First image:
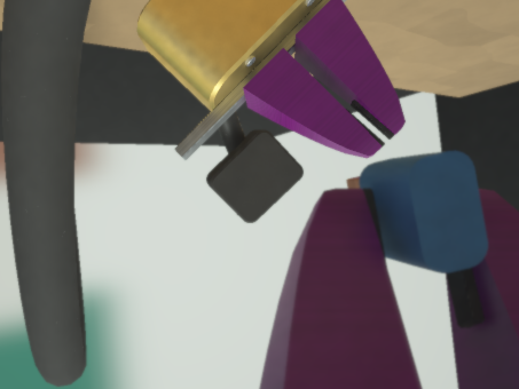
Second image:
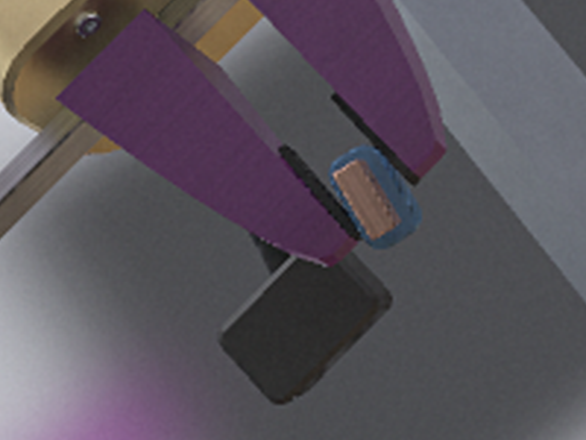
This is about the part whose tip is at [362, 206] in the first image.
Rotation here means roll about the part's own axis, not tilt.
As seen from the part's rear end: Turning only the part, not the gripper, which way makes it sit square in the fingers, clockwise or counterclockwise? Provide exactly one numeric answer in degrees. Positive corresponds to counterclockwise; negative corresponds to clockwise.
-13
